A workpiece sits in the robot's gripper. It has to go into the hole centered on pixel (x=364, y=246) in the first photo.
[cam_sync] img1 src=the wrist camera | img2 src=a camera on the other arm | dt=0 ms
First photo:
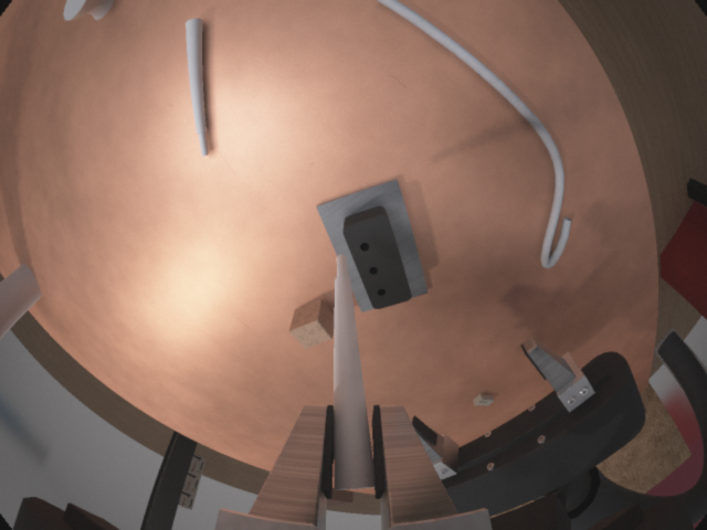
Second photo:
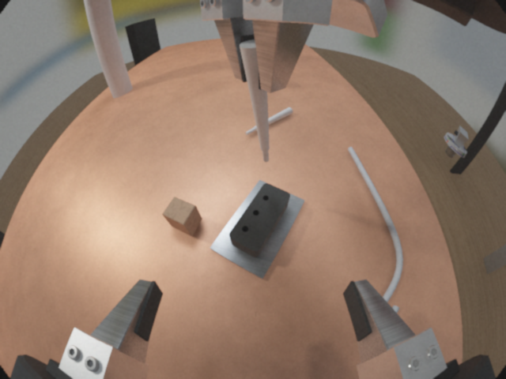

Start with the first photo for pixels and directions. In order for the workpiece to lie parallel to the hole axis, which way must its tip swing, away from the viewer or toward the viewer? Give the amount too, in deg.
12 degrees away
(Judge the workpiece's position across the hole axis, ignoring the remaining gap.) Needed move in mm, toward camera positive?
-8.4 mm
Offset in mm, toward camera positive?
8.4 mm
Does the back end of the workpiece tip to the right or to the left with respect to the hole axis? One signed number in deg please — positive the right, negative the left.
4
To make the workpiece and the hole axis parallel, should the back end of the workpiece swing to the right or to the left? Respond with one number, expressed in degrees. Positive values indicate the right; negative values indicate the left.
-4
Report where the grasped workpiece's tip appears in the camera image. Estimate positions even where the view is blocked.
x=341, y=258
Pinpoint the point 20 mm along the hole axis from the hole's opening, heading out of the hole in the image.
x=366, y=266
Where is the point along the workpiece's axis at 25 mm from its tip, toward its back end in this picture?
x=343, y=304
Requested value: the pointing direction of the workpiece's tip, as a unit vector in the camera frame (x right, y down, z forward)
[-0.06, -0.65, 0.75]
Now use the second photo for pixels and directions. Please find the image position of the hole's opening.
x=265, y=197
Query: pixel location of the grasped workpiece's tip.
x=266, y=159
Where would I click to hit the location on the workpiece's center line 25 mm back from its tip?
x=263, y=136
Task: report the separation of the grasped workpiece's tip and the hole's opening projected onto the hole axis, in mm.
28.0
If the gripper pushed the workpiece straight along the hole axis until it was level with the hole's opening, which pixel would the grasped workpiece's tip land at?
x=264, y=184
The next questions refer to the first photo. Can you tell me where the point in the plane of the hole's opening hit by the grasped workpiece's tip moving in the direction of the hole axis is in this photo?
x=343, y=231
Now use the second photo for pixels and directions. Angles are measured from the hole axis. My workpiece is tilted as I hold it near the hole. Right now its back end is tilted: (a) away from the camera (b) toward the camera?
b
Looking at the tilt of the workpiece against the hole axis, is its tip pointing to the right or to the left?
Right
